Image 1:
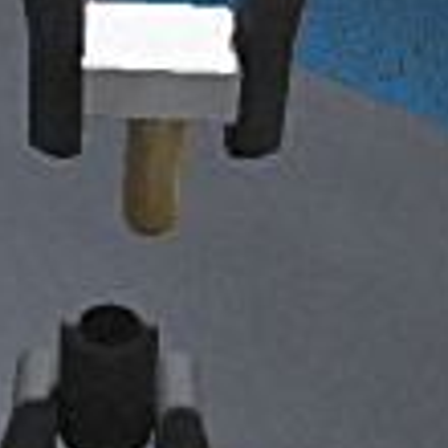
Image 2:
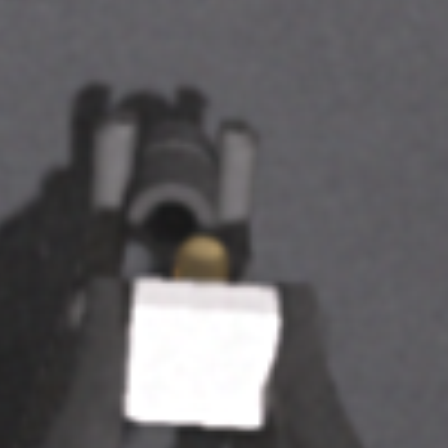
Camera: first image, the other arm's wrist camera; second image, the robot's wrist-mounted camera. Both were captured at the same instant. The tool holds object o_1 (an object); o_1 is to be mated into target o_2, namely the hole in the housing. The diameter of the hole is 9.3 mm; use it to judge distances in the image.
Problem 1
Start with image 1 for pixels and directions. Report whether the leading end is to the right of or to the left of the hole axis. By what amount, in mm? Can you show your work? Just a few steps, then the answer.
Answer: Leading end at (148, 231), hole at (109, 324)
Gap along the axis ≈ 13.8 mm
Pushed straight in, it lands at (143, 305)
Its miss has a component of 32.7 px to the right
Scale that way ≈ 6.7 px/mm
Offset = 32.7 / 6.7 = 4.9 mm
=> right, 4.9 mm
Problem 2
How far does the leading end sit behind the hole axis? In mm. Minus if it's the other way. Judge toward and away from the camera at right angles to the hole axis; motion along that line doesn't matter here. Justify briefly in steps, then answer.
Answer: Image 1: leading end at (148, 231), hole at (109, 324)
Image 2: leading end at (201, 248), hole at (171, 222)
Let g be the gap along the axis, d the offset away from image 1's camera, and s the offset to the right in image 1
s ≈ 4.9 mm
In image 1 it looks 13.5 mm out along the axis: 0.76 g + 0.65 d - 0.01 s = 13.5
In image 2 it looks 3.8 mm out along the axis: 0.56 g - 0.83 d + 0.04 s = 3.8
Solving: g = 13.7 mm, d = 4.9 mm
=> 4.9
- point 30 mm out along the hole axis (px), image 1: (116, 151)
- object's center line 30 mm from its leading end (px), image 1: (160, 41)
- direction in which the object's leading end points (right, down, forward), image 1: [-0.02, 0.82, 0.58]
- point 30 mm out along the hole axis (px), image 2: (164, 333)
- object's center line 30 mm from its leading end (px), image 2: (200, 366)
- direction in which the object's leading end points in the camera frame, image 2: [0.02, -0.47, 0.88]
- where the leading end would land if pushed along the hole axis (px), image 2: (202, 202)
